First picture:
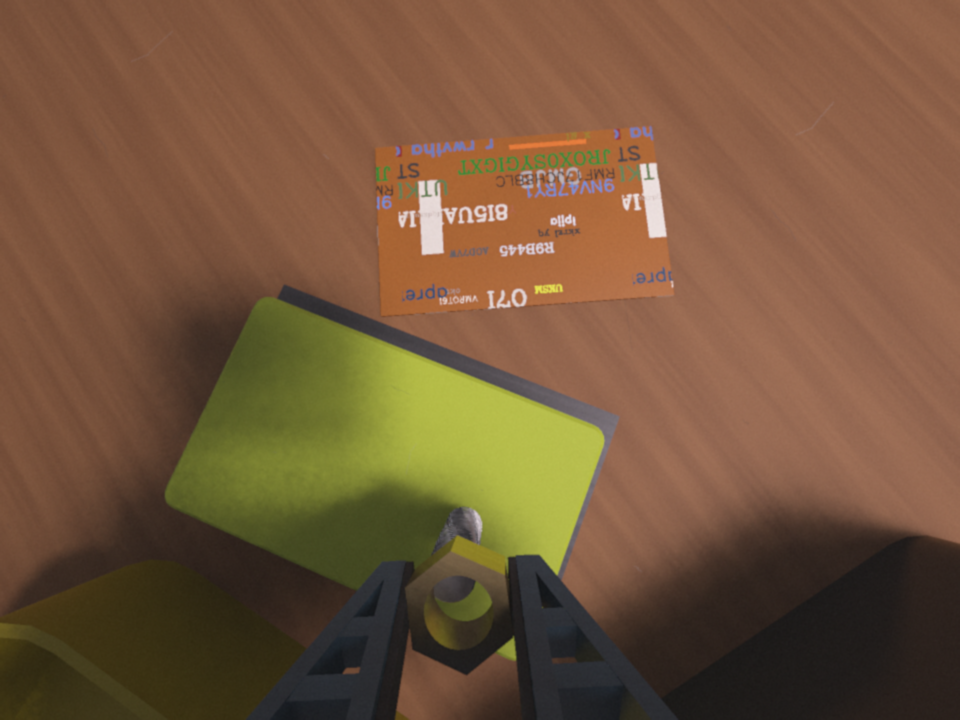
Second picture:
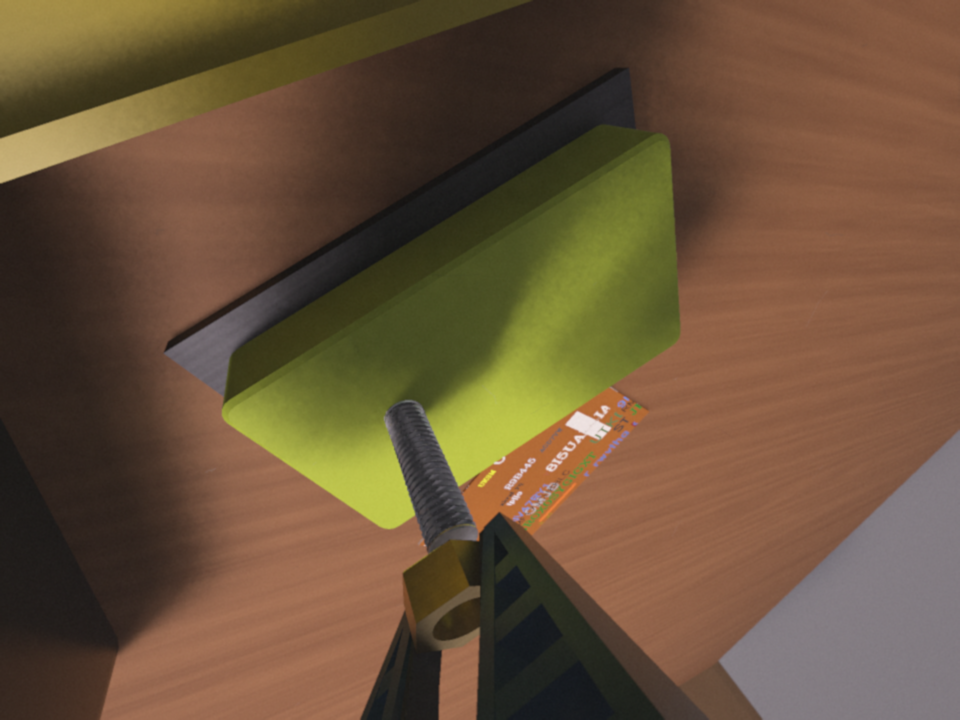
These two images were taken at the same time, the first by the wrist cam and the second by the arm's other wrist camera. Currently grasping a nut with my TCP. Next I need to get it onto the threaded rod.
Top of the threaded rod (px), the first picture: x=450, y=576
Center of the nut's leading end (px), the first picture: x=464, y=588
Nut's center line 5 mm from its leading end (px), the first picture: x=460, y=605
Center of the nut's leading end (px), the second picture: x=447, y=570
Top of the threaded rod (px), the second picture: x=454, y=544
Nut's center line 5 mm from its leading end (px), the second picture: x=460, y=605
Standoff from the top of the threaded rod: 3 mm
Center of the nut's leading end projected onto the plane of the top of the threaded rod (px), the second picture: x=441, y=553
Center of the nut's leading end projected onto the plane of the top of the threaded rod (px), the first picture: x=465, y=580

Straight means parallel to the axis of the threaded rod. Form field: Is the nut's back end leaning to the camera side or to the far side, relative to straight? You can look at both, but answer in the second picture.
The back end leans 2° to the camera side.

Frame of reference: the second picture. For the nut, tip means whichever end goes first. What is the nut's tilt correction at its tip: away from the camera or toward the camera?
The tip needs 2° toward the camera.

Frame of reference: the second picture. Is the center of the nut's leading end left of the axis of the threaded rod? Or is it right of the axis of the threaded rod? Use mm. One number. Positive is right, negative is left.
-2

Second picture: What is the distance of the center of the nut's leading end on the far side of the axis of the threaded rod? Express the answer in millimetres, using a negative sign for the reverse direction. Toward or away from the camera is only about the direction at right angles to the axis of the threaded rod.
1

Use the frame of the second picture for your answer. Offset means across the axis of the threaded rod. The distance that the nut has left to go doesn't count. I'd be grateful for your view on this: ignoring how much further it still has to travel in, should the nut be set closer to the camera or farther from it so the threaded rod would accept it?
closer

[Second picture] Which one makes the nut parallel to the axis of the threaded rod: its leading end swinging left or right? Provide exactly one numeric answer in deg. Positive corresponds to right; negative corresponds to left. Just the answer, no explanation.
1

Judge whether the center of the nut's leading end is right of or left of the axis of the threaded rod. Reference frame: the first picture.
Right

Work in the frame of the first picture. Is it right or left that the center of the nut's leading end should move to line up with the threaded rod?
Left
